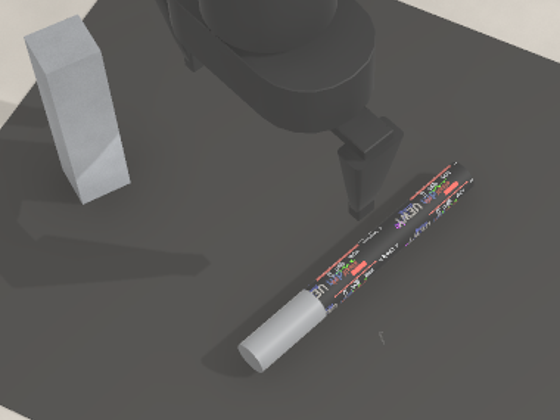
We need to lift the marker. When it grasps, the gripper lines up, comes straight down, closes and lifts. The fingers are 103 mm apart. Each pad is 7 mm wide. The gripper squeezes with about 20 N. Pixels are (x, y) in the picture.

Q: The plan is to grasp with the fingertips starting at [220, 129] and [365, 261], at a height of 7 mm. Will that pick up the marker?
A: No.
